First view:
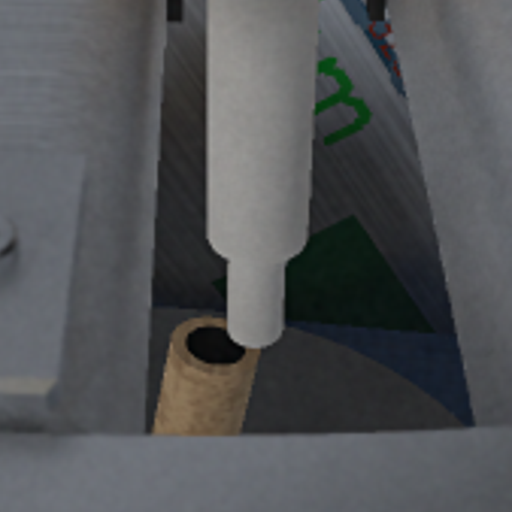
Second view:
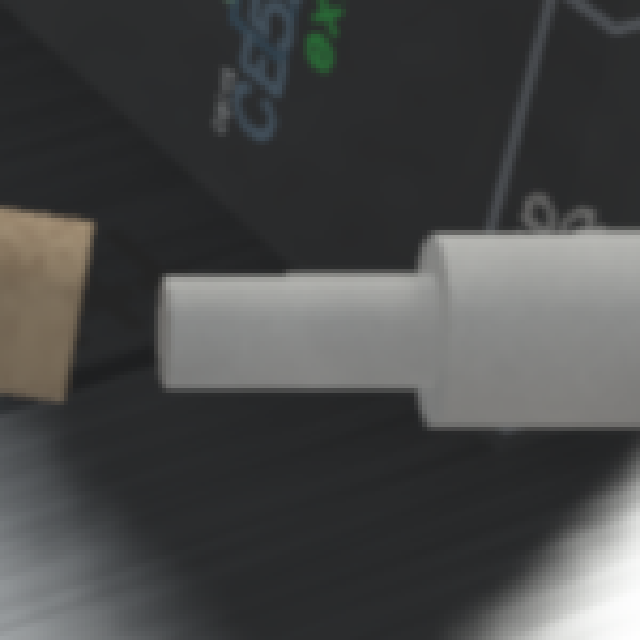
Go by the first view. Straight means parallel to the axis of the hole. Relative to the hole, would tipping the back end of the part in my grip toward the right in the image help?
Yes

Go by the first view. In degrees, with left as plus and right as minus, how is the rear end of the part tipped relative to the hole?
+8°

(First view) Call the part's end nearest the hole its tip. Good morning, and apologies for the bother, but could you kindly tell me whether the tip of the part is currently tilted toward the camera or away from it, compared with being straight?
Away

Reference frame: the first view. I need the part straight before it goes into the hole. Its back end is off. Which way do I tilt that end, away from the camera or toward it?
Away from the camera.

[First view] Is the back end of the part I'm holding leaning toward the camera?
Yes.

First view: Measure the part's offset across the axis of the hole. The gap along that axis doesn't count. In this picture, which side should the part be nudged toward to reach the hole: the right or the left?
It should be nudged toward the left.

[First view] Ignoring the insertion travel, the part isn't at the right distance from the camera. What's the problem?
It's too close to the camera.

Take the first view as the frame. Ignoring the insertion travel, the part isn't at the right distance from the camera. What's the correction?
Move it farther from the camera.
